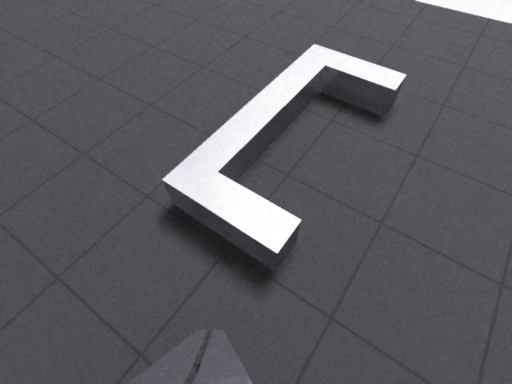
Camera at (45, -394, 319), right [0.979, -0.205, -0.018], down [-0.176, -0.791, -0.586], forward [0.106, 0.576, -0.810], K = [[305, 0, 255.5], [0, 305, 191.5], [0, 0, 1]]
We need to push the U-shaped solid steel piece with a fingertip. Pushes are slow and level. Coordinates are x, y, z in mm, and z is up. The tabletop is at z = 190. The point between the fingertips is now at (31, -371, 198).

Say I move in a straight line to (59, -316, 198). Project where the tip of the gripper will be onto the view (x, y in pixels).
(256, 206)

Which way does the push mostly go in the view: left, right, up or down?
up

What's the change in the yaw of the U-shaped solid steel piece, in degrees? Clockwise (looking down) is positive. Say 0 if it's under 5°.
0
